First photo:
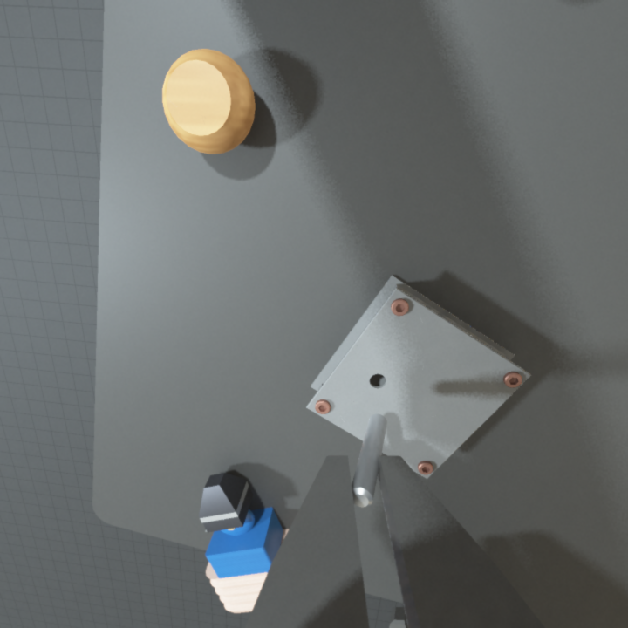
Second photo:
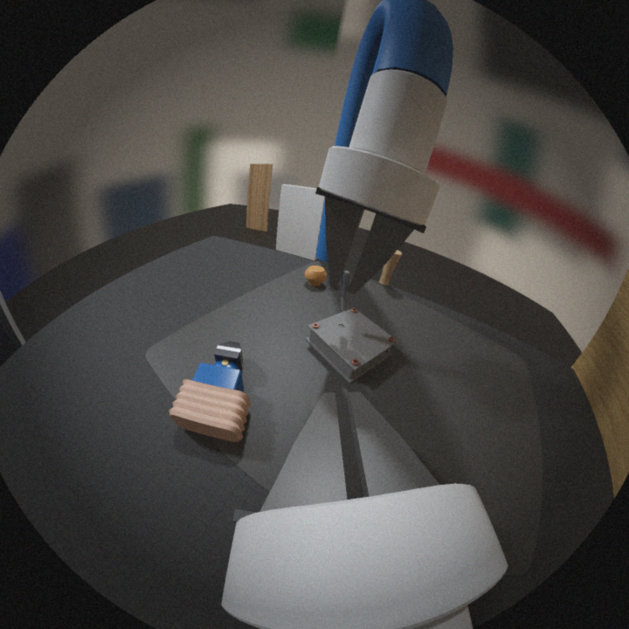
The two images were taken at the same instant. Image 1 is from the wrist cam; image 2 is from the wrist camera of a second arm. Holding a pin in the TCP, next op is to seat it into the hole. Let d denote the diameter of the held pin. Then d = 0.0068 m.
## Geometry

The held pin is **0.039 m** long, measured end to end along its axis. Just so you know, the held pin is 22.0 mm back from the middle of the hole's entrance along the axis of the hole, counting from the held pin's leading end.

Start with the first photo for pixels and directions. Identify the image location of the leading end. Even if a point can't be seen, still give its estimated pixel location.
(378, 420)

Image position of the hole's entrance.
(377, 381)

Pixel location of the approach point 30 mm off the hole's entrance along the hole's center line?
(382, 425)

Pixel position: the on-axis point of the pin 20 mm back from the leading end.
(370, 455)

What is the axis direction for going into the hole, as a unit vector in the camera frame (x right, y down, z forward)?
[0.10, -0.35, 0.93]

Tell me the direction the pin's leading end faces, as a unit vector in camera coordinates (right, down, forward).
[0.28, -0.33, 0.90]

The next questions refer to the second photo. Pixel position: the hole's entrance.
(341, 326)

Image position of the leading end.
(344, 310)

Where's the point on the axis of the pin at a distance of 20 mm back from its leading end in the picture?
(345, 291)

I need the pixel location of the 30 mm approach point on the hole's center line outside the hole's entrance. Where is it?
(348, 301)

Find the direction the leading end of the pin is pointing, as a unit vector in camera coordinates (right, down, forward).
[0.03, 0.84, 0.54]

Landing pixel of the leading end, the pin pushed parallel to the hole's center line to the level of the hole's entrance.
(339, 327)

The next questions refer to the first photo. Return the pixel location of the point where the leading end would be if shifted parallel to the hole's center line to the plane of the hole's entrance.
(375, 388)

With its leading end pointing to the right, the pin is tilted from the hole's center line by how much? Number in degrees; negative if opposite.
+10.5

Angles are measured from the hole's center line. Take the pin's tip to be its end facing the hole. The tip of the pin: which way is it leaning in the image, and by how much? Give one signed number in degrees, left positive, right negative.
-10.5°

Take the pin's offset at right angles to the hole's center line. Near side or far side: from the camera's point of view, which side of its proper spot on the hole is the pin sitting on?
Far side

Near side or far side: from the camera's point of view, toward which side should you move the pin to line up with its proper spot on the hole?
Near side

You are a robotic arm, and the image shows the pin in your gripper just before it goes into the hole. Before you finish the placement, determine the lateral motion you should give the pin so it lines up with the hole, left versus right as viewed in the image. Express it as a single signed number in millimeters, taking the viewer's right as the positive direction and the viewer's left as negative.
+1.3 mm

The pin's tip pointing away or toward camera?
away

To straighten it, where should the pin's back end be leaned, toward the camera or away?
It should be leaned away from the camera.

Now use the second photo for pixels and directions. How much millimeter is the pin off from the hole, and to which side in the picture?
1.1 mm to the left
